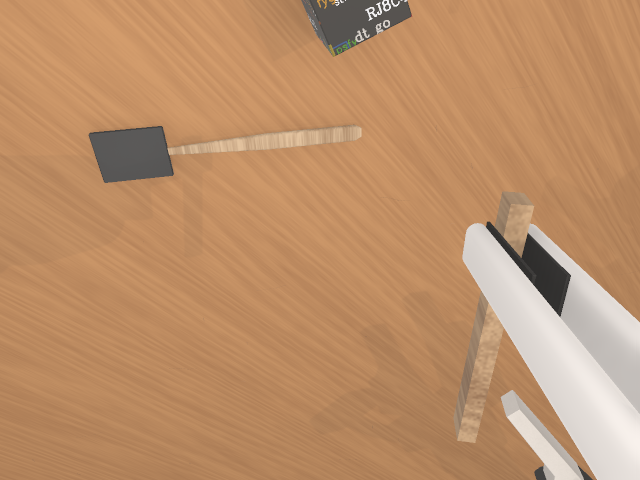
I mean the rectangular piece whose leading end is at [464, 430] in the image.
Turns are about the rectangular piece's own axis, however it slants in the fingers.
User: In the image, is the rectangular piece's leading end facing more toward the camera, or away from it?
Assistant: away
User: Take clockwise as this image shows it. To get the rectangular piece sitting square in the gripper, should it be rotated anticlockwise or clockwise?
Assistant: anticlockwise
